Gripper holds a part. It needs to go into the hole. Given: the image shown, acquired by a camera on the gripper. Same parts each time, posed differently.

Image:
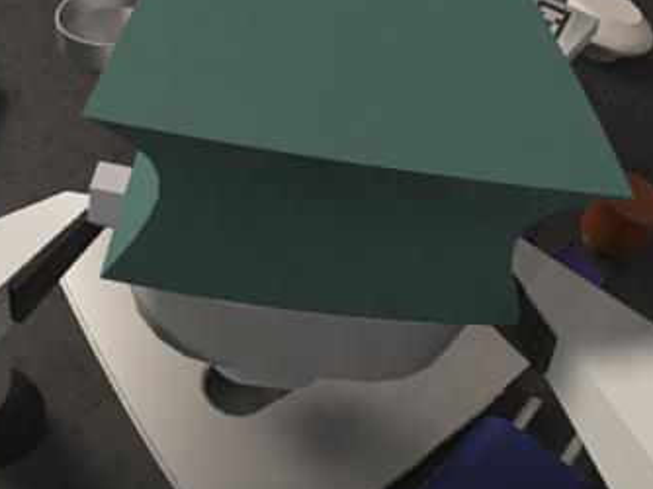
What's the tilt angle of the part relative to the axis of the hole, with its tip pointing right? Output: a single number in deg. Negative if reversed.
-4
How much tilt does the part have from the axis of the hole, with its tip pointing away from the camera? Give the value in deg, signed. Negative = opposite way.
1
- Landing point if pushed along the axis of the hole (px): x=262, y=383
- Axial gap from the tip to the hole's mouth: 18.1 mm

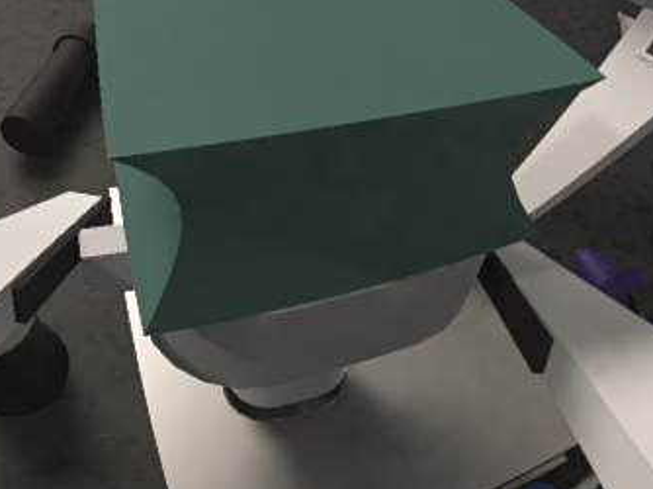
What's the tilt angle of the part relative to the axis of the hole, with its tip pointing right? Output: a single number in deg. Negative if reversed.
0
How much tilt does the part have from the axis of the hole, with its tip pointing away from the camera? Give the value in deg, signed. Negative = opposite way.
0
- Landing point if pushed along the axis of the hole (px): x=285, y=379
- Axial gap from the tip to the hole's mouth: 4.6 mm

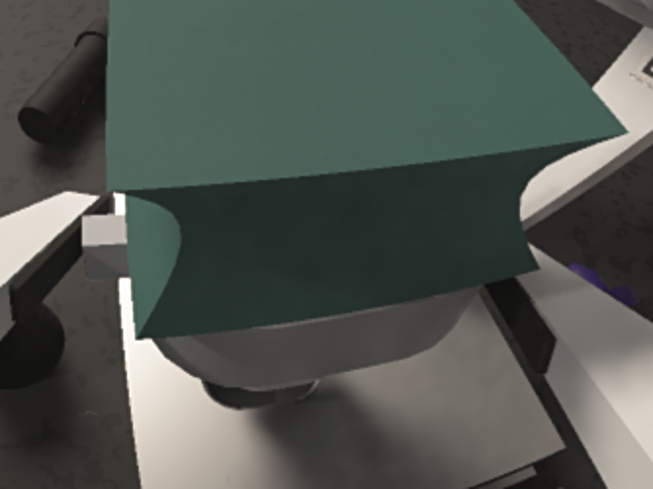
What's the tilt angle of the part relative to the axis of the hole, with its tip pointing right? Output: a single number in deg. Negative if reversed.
-3
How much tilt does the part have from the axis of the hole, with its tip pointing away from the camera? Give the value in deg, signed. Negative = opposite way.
4
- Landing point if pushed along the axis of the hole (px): x=275, y=373
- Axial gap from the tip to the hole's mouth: 9.3 mm

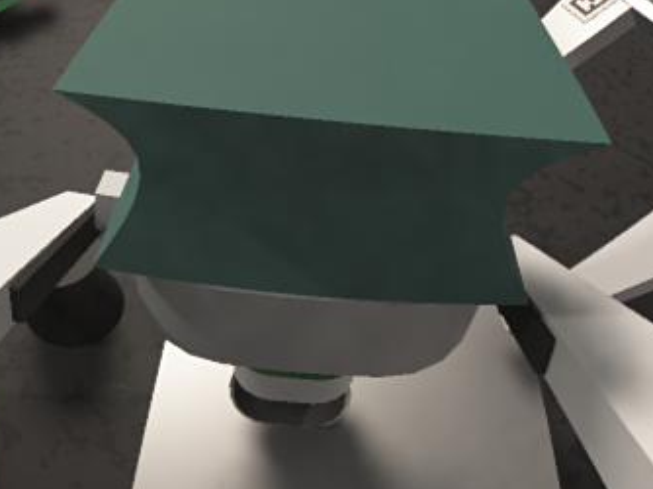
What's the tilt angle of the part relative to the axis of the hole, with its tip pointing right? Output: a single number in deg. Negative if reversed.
0
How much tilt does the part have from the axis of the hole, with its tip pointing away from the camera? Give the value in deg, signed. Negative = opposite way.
0
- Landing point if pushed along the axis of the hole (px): x=290, y=390
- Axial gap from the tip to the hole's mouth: 11.0 mm
